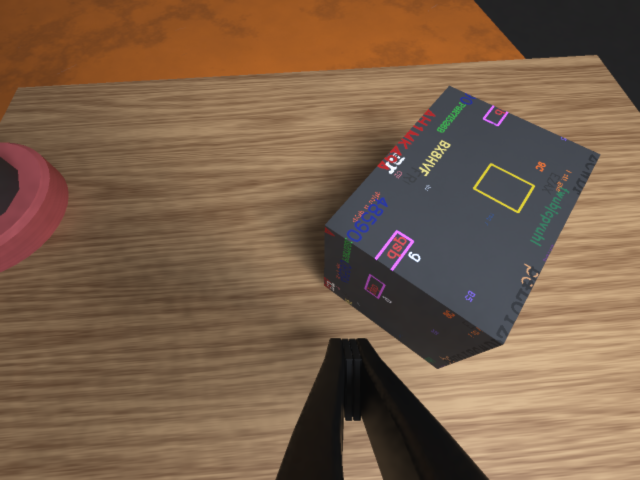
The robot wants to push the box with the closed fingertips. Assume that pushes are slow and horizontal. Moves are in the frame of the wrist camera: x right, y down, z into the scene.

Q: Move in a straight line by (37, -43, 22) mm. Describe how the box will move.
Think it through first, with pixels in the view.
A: The push goes from (348, 364) to (425, 252).
In the view, it goes mostly up.
The center of mass is at (443, 229). Projected to the push's height, it's at (448, 221).
The push's line passes through the center of mass.
Pushing up, through the center of mass, slides it with almost no turn.
Answer: It slides along with almost no turn.
